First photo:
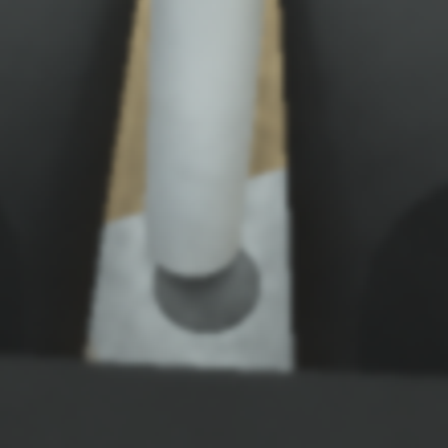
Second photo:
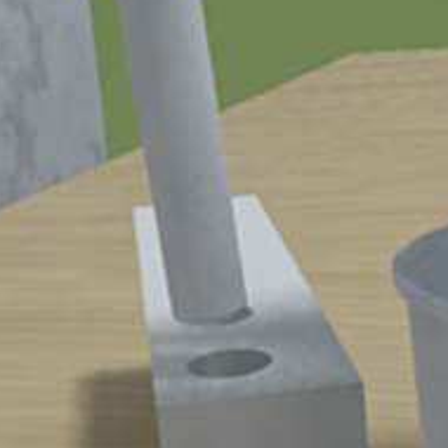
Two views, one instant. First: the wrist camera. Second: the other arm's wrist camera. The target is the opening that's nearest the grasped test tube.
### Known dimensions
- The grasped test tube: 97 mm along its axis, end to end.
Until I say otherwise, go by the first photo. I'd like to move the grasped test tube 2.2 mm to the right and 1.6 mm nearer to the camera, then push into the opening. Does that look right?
Not yet. Swing the grasped test tube's tail end 4° nearer to the camera, pivoting on its bottom. Then make that move, and push it straight in.
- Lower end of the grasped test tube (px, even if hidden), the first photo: (193, 236)
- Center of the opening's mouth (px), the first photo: (206, 283)
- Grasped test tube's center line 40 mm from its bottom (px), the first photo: (205, 42)
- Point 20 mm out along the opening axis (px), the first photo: (212, 207)
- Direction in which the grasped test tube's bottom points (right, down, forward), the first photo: [-0.05, 0.71, 0.70]
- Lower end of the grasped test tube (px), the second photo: (210, 313)
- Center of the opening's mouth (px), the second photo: (229, 363)
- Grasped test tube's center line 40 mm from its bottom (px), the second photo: (170, 68)
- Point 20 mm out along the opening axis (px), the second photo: (217, 247)
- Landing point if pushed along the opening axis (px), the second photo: (216, 367)
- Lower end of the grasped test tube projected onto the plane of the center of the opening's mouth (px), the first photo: (191, 271)
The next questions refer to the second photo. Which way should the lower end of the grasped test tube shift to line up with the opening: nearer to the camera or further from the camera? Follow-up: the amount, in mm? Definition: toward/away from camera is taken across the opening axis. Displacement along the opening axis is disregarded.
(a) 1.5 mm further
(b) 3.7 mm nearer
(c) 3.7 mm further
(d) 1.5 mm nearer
a
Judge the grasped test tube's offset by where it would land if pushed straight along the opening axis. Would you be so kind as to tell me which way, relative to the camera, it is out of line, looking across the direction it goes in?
Toward the camera
